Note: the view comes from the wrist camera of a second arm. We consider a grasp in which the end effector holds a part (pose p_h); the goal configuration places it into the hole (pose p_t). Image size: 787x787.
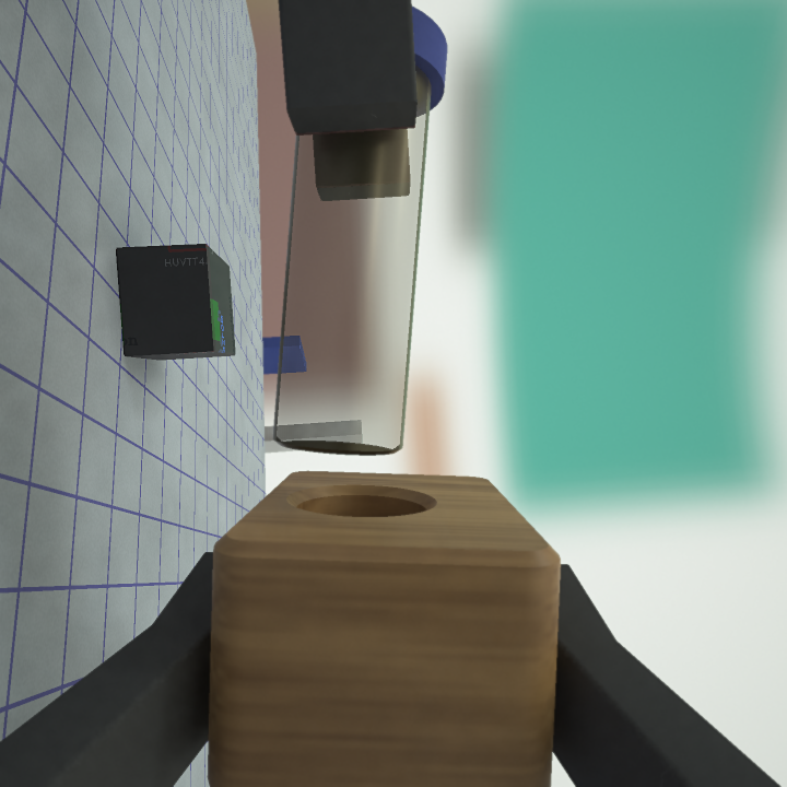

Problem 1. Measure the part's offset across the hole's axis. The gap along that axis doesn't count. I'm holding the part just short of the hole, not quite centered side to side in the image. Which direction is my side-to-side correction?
Rightward.
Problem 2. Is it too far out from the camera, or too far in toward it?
Too far in toward the camera, 2 mm.
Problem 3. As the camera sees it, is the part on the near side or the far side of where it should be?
the near side
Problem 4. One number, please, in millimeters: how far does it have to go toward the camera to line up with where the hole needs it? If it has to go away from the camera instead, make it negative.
-2 mm
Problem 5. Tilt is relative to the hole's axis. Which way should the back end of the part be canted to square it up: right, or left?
It should be canted left.
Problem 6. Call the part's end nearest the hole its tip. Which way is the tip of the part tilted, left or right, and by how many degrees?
Left, 3 degrees
